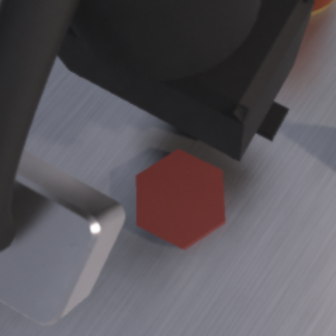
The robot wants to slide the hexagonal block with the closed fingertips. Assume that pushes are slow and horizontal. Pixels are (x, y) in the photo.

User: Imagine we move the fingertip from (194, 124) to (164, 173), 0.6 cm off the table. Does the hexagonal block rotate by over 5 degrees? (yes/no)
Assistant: yes
